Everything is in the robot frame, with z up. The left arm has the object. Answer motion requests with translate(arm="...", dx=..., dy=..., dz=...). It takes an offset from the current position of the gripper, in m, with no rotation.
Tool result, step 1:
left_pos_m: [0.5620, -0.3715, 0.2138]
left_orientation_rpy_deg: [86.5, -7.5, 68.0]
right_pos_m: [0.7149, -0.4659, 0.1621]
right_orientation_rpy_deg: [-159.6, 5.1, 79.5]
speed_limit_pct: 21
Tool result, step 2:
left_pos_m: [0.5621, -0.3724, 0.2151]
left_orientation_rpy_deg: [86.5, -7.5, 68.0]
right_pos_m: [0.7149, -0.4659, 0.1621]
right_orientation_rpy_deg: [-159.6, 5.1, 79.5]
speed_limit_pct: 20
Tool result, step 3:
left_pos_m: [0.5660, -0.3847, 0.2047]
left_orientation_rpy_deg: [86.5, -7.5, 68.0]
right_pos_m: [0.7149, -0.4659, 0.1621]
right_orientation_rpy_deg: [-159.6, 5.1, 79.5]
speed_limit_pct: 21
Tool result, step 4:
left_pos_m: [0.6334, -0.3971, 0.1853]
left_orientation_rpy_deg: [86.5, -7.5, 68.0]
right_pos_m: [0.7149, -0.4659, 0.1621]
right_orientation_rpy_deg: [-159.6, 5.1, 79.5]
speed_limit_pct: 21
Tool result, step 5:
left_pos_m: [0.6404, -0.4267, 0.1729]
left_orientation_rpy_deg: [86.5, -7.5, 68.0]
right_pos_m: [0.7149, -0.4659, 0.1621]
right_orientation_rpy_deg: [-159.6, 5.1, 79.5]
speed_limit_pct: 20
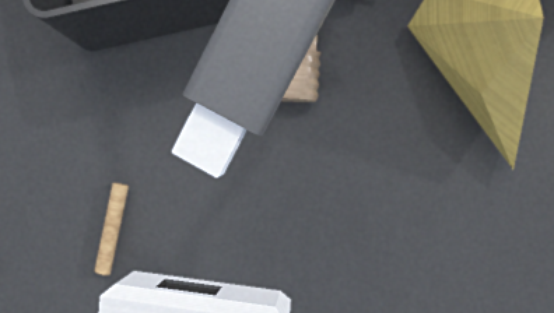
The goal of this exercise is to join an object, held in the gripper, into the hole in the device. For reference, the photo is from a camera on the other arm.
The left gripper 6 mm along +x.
translate(arm="left", dx=0.0060, dy=0.0000, dz=0.0000)
